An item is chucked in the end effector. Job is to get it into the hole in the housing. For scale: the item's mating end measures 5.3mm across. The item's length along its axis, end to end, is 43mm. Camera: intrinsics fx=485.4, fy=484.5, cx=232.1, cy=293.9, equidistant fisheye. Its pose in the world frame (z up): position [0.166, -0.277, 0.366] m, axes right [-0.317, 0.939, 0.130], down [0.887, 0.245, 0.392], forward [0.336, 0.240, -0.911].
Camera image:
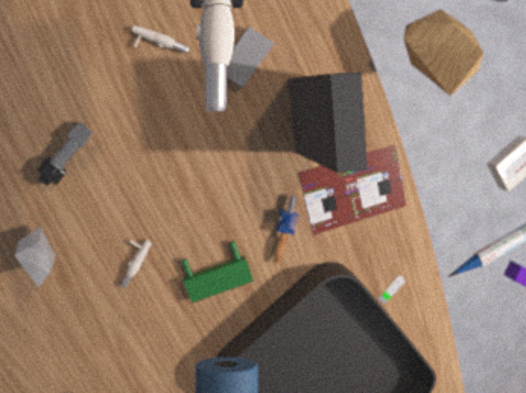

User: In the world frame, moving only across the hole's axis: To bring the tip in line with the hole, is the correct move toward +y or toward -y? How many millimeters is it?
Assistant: +y, 2.7 mm
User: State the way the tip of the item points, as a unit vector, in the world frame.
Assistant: [0.95, 0.29, 0.10]
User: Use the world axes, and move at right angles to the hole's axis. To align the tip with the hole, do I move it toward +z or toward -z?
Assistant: -z
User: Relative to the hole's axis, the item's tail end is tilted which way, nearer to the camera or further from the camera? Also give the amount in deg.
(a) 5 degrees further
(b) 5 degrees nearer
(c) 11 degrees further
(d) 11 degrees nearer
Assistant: d
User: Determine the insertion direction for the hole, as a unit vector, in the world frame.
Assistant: [0.92, 0.28, 0.29]
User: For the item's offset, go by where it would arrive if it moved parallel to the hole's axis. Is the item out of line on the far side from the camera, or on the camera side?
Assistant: On the camera side, 3.2 mm.
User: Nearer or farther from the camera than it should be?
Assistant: nearer
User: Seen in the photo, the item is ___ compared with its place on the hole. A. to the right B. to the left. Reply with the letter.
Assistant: B
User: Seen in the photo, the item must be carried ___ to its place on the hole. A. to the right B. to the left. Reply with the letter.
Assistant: A
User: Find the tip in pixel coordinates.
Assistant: (214, 111)
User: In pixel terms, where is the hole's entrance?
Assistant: (226, 364)
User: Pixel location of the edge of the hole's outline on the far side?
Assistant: (226, 361)
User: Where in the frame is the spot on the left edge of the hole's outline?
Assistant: (214, 364)
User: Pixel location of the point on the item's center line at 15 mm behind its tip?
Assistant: (216, 51)
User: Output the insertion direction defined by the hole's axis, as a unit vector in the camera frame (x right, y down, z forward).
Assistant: [0.01, 0.99, 0.11]
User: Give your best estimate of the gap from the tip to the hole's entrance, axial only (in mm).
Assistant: 63.0 mm
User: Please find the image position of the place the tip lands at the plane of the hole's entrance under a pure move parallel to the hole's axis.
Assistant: (217, 367)
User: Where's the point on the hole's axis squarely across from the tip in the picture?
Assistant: (223, 114)
